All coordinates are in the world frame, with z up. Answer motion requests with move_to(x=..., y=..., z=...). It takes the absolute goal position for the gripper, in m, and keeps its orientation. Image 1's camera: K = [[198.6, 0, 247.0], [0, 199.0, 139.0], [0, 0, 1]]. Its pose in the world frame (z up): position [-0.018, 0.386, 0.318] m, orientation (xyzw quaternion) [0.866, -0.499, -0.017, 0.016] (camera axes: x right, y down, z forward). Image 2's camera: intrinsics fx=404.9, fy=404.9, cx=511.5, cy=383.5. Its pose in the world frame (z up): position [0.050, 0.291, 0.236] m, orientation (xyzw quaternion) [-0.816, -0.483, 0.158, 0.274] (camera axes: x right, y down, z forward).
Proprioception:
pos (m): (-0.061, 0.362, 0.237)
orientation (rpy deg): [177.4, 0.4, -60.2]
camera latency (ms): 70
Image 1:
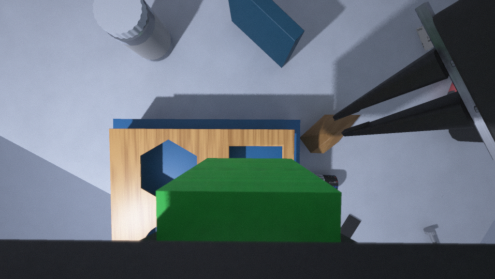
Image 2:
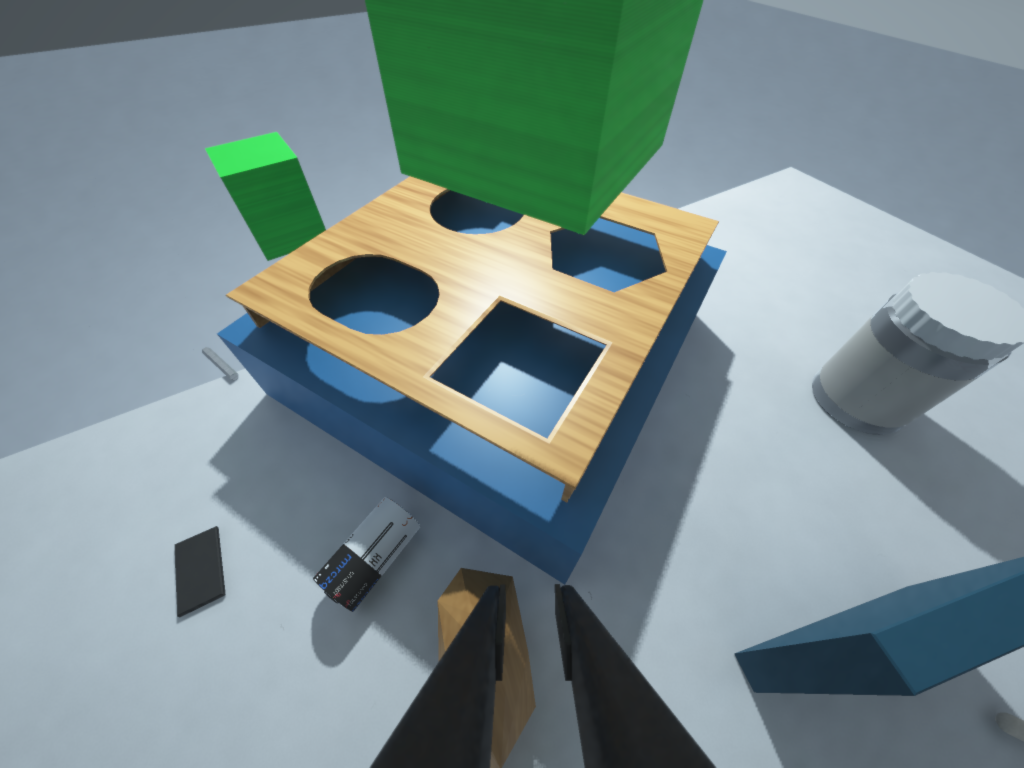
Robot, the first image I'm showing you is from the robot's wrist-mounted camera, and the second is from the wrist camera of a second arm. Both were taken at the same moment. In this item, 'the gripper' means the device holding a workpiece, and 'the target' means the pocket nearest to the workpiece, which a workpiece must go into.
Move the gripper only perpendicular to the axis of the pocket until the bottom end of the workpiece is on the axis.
move_to(x=-0.057, y=0.356, z=0.237)

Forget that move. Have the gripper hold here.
move_to(x=-0.061, y=0.362, z=0.237)
